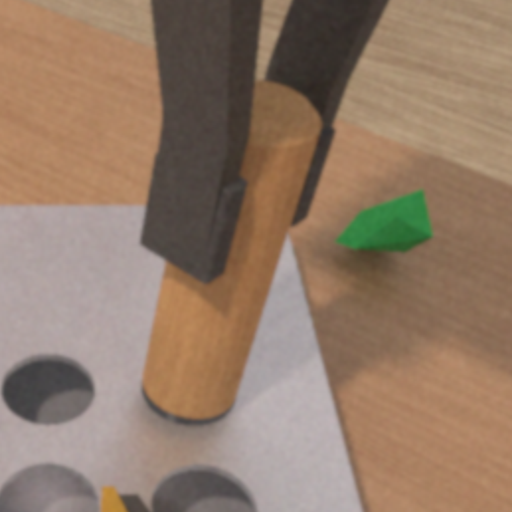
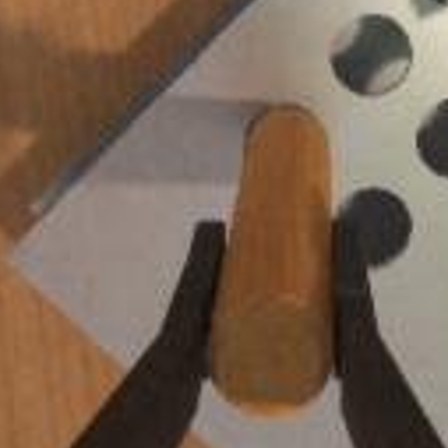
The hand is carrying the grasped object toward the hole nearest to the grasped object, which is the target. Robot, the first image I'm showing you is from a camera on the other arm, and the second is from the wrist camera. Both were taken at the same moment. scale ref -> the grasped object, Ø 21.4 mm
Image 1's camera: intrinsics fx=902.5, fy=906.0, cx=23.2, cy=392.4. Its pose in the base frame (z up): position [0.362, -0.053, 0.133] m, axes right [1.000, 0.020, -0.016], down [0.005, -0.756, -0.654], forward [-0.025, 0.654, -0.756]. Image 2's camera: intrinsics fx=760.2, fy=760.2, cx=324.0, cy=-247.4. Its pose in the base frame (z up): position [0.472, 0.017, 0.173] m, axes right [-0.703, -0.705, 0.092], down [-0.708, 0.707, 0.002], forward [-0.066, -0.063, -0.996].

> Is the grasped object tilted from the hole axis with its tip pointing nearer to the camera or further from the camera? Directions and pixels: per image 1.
nearer
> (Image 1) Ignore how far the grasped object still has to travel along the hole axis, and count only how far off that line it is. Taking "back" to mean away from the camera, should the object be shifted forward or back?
back
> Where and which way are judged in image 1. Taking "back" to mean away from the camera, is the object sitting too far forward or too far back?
too far forward
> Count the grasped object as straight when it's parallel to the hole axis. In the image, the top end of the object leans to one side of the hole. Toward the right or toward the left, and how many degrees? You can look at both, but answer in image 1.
Toward the right, 2.8°
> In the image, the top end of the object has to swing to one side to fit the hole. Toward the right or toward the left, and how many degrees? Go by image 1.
Toward the left, 2.8°
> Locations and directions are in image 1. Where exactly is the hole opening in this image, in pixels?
(188,388)
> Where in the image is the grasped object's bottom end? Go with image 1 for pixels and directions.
(187,389)
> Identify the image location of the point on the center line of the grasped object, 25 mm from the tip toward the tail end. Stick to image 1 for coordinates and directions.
(209,304)
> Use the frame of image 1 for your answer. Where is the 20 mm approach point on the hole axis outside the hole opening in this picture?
(200,326)
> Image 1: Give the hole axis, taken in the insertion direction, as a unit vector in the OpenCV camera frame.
[0.02, 0.65, 0.76]
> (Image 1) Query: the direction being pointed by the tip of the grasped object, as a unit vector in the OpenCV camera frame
[-0.05, 0.70, 0.71]
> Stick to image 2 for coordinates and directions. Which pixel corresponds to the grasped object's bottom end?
(289,146)
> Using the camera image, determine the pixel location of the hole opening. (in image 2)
(284,146)
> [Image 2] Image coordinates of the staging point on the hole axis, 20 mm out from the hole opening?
(288,190)
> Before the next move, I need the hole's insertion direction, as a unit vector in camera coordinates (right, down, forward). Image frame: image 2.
[-0.09, 0.00, 1.00]
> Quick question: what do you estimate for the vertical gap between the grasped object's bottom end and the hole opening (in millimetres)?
0.9 mm
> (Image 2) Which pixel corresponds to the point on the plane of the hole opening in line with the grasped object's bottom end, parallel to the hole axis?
(288,144)
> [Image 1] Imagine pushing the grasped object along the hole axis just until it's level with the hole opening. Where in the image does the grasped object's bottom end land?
(187,392)
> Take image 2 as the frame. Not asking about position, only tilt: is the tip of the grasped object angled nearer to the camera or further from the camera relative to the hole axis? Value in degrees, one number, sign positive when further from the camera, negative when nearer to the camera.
0.5
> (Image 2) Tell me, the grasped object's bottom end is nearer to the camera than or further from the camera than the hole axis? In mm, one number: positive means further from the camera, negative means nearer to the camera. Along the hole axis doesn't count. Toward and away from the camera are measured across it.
-0.4
